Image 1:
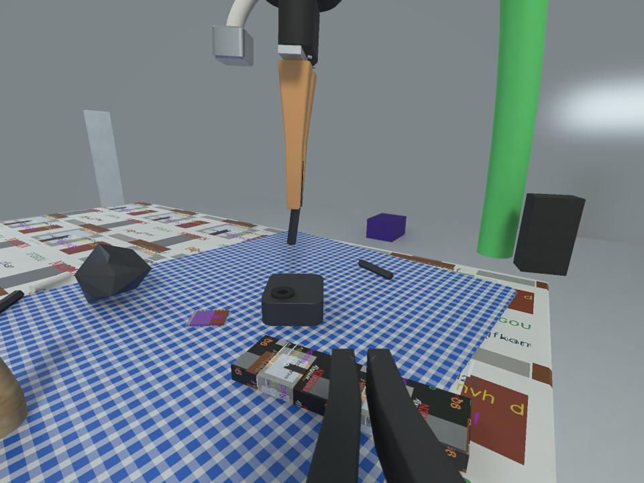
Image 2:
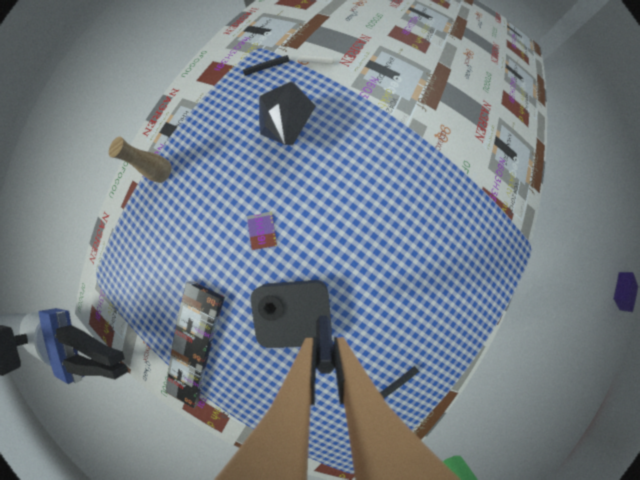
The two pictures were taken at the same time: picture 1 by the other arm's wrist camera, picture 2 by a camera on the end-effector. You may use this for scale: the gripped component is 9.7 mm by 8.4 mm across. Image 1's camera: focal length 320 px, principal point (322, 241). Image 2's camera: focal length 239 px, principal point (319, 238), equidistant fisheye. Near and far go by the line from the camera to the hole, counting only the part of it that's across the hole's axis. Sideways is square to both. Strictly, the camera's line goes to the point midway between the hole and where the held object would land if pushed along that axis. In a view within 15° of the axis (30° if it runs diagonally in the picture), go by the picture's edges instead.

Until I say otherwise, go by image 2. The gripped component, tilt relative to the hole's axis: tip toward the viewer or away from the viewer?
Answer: Toward
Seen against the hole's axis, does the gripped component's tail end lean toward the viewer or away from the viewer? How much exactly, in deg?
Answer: 6.9° away
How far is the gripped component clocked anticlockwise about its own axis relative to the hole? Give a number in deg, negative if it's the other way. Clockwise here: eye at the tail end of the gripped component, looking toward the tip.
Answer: -4.5
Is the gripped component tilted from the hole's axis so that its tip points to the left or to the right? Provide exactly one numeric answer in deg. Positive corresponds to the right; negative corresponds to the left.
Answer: -3.4
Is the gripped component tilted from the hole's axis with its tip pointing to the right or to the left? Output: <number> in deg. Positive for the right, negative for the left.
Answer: -3.4
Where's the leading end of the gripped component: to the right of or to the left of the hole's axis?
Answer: Right
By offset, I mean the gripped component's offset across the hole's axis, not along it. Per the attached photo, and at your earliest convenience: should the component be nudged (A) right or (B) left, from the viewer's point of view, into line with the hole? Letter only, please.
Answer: B
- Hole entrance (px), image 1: (282, 291)
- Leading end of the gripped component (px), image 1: (291, 243)
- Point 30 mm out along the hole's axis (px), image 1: (282, 259)
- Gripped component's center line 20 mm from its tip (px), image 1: (293, 224)
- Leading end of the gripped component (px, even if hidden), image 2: (323, 320)
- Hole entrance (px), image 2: (270, 308)
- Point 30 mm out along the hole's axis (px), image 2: (261, 318)
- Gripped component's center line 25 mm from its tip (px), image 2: (324, 338)
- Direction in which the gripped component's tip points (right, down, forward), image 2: [-0.01, -0.08, 1.00]
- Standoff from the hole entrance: 31 mm
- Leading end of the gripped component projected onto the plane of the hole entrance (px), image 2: (322, 309)
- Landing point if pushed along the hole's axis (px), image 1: (291, 273)
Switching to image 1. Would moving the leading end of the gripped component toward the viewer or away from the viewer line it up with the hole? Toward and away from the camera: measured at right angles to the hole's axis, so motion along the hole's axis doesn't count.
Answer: Toward
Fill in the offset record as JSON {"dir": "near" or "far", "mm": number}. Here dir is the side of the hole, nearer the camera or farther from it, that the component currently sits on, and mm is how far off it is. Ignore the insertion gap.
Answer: {"dir": "far", "mm": 42}
